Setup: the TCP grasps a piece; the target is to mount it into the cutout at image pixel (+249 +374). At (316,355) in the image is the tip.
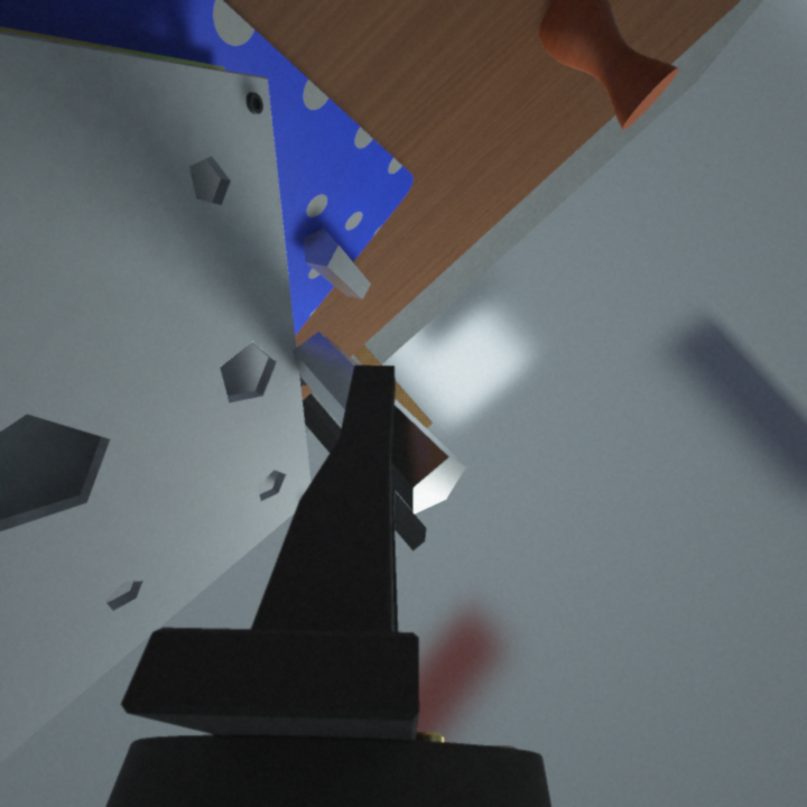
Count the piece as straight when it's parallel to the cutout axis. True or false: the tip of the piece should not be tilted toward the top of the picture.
True
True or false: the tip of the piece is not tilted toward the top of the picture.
False
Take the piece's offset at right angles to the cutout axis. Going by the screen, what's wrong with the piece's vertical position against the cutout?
It's high
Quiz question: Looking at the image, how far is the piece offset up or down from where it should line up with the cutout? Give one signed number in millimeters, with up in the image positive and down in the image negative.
+17 mm
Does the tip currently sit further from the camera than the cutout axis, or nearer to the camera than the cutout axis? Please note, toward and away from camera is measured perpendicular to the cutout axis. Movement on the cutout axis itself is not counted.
Further
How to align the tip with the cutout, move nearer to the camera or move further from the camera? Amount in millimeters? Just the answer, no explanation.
Nearer, 22 mm
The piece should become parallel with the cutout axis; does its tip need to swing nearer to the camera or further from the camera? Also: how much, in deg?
Nearer, 12°
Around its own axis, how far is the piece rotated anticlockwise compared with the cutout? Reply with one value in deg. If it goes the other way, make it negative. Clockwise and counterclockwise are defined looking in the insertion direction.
9
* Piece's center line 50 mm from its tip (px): (388,432)
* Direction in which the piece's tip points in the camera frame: [-0.58, -0.55, 0.60]
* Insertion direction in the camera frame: [-0.82, -0.39, 0.42]
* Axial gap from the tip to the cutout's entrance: 3 mm
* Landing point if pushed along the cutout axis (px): (310,352)
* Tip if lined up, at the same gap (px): (254,377)
